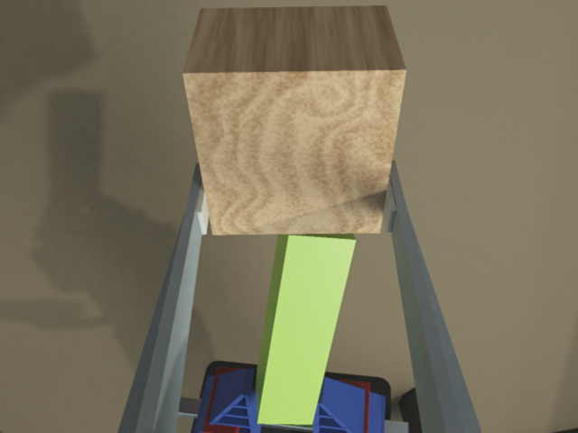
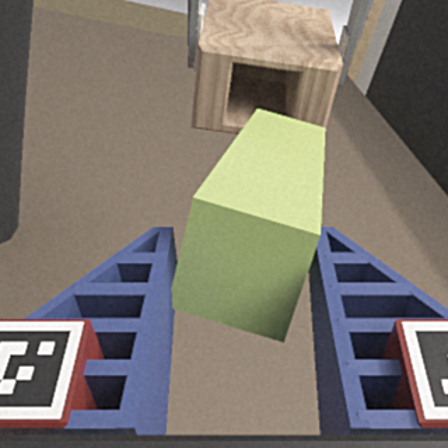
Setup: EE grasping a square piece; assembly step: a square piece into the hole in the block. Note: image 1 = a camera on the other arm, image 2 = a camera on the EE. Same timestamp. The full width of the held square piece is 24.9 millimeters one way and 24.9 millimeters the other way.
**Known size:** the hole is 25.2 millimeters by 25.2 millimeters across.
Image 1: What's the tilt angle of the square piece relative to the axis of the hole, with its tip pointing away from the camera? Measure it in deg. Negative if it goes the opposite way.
+18
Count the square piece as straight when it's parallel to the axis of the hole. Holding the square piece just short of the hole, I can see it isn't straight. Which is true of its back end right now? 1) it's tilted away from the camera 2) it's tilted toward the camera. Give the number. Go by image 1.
2
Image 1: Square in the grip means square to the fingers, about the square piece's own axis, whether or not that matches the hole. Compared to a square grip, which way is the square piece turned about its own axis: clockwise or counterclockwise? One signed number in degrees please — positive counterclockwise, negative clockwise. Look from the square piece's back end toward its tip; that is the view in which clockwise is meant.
-14
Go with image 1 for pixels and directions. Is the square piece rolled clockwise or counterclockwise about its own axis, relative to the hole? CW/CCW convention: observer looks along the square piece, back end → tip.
Clockwise
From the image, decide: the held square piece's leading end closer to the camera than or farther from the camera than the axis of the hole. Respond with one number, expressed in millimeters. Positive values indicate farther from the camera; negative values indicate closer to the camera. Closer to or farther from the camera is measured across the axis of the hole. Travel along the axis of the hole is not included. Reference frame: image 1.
+9.2
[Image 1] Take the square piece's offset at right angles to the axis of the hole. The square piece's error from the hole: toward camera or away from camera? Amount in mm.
Away from camera, 9.2 mm.
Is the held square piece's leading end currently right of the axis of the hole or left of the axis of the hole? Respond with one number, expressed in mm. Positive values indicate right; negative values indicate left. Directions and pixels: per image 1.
+8.9
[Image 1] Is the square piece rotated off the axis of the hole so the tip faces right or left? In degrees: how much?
9° right
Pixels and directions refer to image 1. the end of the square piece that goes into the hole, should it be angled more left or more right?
left
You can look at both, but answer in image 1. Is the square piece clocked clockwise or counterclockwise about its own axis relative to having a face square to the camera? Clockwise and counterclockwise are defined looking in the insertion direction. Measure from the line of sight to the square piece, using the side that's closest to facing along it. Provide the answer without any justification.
Clockwise
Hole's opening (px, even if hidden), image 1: (293, 199)
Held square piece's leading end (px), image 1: (317, 220)
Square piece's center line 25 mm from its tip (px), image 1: (307, 274)
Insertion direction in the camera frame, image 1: [-0.02, -0.70, -0.71]
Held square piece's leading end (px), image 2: (281, 151)
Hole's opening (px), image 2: (261, 99)
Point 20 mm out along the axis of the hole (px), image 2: (260, 126)
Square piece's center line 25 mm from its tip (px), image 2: (275, 170)
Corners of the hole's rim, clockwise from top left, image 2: (232, 63), (300, 73), (287, 132), (224, 123)
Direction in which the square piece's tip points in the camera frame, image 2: [0.15, -0.33, 0.93]
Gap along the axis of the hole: 20.1 mm
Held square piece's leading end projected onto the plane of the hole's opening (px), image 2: (280, 122)
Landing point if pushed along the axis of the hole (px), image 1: (318, 181)
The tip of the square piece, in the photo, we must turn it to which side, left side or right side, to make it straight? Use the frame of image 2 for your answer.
left
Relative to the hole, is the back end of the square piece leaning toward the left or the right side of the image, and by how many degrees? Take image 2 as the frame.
Toward the left side, 6 degrees
